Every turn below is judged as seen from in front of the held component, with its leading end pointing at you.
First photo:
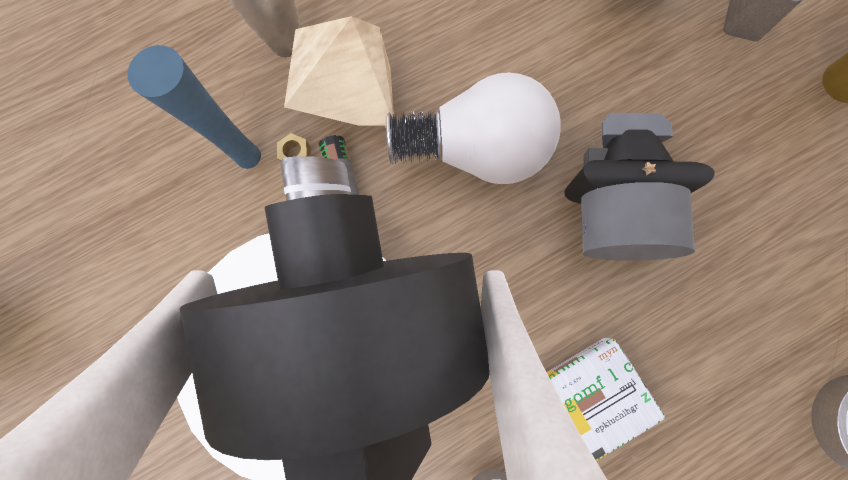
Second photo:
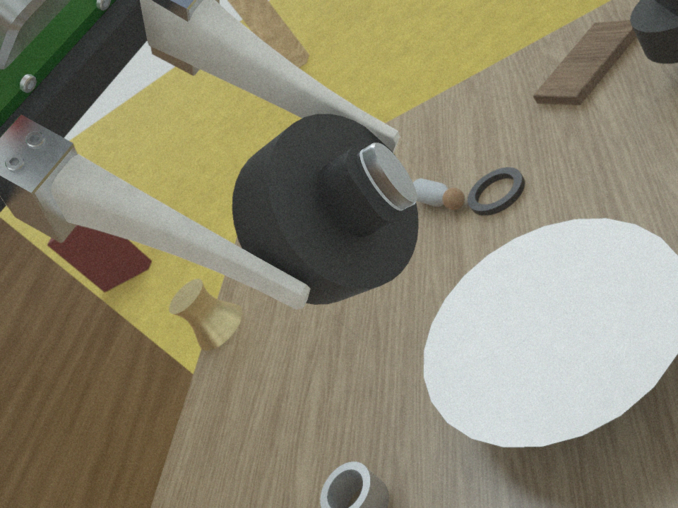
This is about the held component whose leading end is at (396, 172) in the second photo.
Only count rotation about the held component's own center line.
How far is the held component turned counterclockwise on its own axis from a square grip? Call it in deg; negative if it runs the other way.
-18
